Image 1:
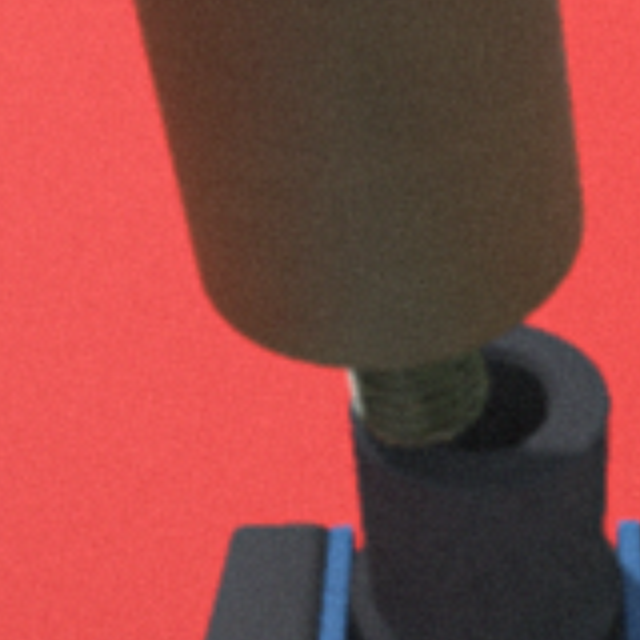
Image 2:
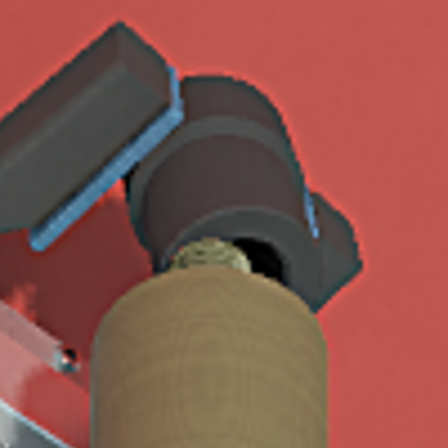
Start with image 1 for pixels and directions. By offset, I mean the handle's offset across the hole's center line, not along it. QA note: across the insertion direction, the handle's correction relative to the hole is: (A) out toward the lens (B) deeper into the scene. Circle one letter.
B
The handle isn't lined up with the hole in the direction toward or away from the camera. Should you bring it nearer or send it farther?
Farther
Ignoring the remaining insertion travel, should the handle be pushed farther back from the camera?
Yes.
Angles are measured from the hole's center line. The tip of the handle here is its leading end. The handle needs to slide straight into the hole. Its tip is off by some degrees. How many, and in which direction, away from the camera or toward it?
7.5 degrees, away from the camera.
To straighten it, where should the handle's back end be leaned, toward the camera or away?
It should be leaned away from the camera.
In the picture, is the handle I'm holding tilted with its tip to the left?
No
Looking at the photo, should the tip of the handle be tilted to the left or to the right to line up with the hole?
To the left.
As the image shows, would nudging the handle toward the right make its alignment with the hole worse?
No
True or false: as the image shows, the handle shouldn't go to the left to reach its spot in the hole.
True
